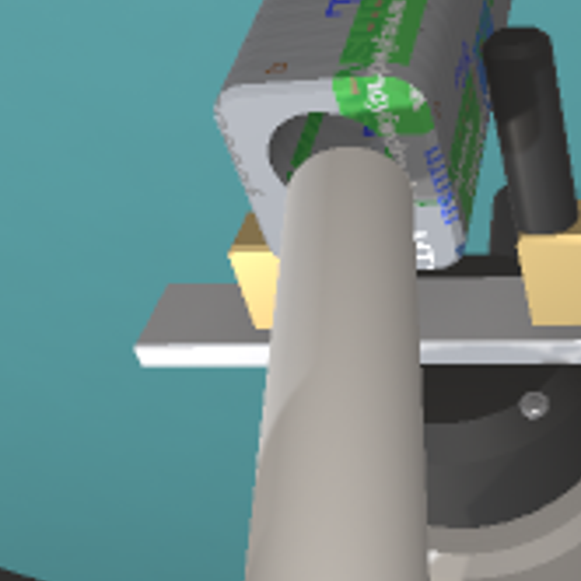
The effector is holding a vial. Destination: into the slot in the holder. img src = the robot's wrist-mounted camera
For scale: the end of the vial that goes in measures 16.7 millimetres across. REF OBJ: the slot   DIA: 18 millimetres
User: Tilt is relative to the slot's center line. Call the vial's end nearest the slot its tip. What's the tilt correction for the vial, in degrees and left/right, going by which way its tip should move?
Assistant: 9° right
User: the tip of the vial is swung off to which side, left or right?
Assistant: left
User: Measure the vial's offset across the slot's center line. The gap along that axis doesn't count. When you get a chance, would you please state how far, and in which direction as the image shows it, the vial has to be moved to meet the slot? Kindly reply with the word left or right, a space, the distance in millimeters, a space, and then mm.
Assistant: left 3.9 mm
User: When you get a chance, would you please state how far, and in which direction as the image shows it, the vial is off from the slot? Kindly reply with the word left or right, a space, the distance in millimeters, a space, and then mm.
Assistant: right 3.9 mm
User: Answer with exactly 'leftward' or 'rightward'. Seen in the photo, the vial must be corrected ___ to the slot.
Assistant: leftward
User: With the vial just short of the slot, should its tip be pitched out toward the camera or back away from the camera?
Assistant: Out toward the camera
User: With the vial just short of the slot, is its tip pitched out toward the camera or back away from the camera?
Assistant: Back away from the camera
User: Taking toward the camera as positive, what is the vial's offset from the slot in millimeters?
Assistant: 2.8 mm
